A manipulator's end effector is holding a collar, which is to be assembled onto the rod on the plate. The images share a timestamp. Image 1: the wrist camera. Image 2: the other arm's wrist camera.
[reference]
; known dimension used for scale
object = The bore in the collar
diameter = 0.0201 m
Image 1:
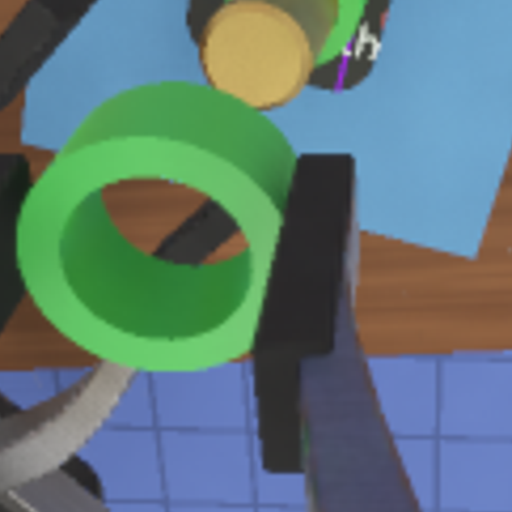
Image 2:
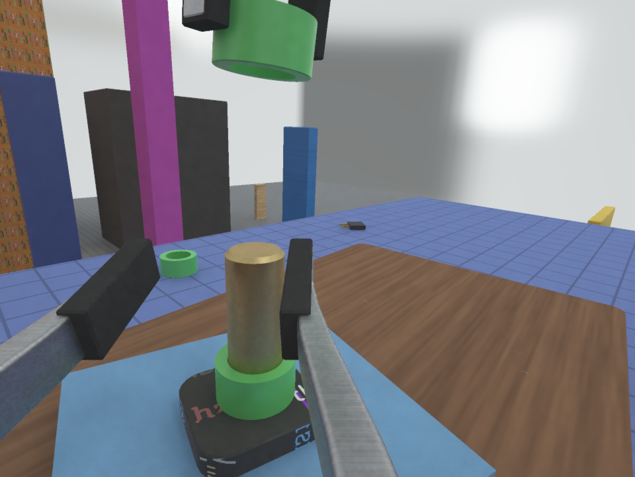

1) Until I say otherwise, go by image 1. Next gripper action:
Tilt the collar's back end 3° to the left and 4° toward the top of the picture, pivoting on its leading end. Shift the collar 3.2 mm to the left. Then push it straight on.
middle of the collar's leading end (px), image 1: (186, 194)
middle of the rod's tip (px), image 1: (253, 60)
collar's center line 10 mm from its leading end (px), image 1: (167, 238)
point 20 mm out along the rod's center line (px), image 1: (226, 98)
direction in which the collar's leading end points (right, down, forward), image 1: [-0.01, -0.44, 0.90]
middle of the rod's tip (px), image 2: (255, 249)
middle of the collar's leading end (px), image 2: (262, 72)
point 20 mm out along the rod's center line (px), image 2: (254, 188)
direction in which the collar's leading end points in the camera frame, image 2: [-0.13, 0.95, 0.28]
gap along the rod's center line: 54.1 mm
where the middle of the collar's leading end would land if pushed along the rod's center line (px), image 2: (262, 247)
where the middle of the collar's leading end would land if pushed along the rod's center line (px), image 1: (271, 60)
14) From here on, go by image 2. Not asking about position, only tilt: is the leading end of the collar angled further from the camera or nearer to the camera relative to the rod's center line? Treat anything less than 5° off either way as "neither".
neither
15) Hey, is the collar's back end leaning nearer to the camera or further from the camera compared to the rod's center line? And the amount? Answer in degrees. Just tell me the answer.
nearer, 1°
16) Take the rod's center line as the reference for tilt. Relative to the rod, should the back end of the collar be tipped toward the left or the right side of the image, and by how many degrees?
Toward the left side, 5 degrees
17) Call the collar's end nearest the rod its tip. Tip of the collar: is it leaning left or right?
Left.
